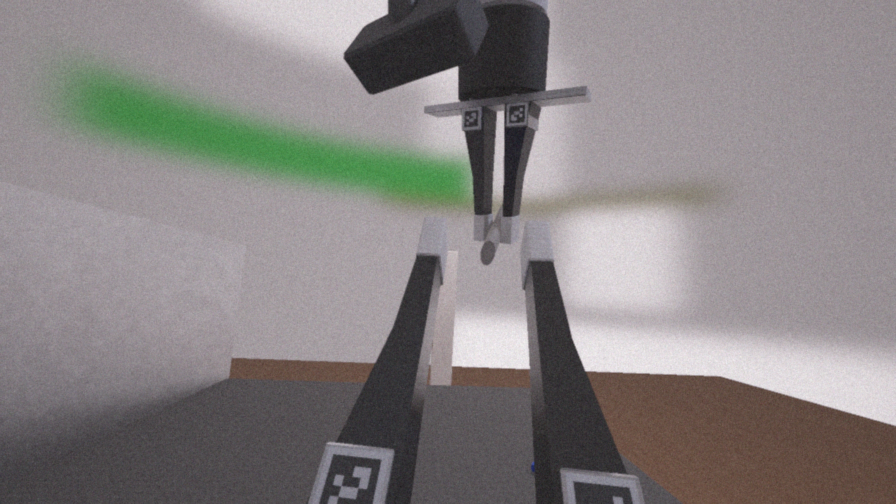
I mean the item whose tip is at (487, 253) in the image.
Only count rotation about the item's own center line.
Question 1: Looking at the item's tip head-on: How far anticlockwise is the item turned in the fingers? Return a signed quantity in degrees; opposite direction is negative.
-15
